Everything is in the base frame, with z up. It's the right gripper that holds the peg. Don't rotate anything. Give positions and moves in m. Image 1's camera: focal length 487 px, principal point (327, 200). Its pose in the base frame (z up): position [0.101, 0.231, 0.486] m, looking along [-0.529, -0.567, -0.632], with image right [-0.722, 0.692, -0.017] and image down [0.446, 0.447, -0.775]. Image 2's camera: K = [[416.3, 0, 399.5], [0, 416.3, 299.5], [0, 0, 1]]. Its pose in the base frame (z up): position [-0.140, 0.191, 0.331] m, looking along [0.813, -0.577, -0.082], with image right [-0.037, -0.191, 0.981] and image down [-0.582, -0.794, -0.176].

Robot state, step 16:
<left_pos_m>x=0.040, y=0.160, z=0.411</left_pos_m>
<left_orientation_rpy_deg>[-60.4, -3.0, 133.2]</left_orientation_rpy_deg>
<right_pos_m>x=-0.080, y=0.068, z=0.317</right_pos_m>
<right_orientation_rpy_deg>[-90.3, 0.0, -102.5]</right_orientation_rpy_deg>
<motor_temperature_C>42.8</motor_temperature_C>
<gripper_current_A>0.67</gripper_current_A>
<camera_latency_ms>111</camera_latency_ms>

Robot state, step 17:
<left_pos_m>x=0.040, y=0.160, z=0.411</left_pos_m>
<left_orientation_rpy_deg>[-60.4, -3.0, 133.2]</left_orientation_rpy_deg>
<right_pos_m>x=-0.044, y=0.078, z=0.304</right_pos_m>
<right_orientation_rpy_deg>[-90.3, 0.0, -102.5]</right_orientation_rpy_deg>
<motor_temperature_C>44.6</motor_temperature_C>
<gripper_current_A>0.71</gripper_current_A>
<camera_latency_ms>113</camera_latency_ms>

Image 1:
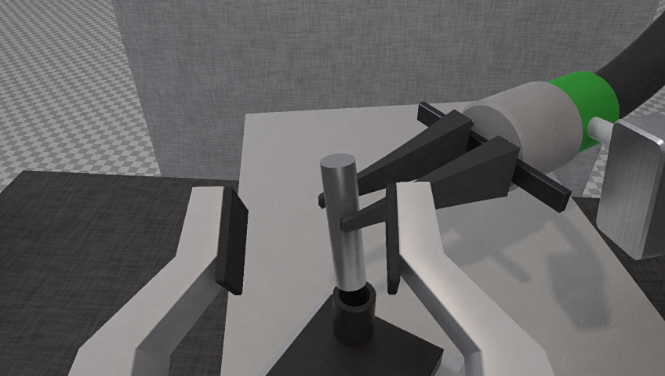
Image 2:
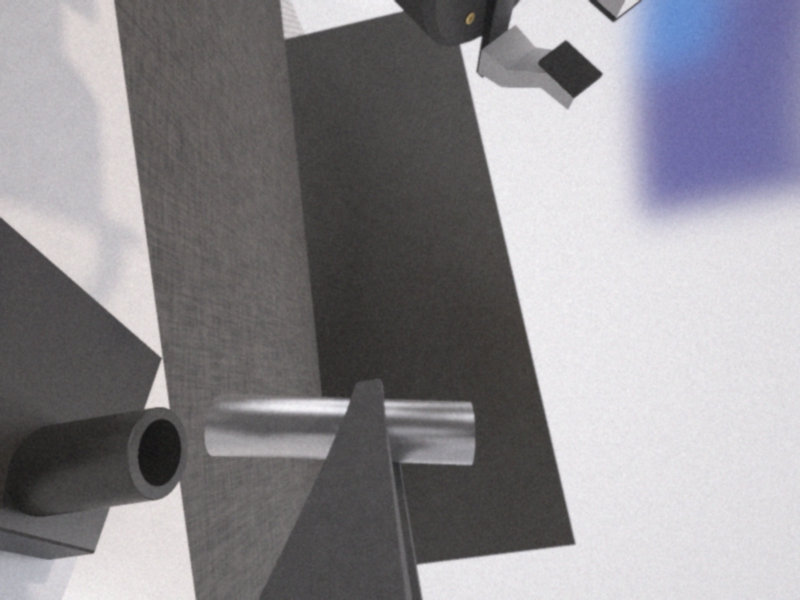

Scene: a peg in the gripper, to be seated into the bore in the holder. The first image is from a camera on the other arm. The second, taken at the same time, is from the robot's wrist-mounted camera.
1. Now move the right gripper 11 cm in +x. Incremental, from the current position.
x=0.110, y=0.000, z=0.000

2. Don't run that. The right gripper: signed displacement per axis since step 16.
x=0.036, y=0.010, z=-0.013

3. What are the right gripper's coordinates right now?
x=-0.044, y=0.078, z=0.304

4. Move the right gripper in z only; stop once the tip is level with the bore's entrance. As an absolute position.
x=-0.044, y=0.078, z=0.285
